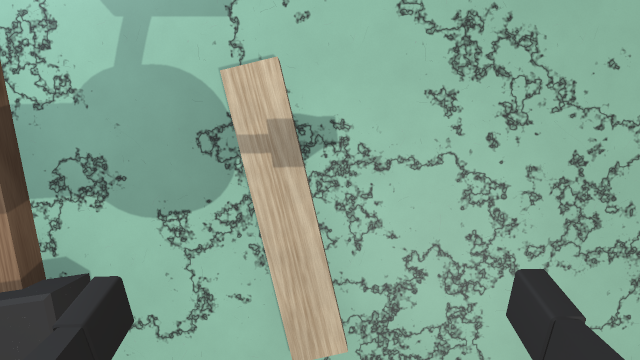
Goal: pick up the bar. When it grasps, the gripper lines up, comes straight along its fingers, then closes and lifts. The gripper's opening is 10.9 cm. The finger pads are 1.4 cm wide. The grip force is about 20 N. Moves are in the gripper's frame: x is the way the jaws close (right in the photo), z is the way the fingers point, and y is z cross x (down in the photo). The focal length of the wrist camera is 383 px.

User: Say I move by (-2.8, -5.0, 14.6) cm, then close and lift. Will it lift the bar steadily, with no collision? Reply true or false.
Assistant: false
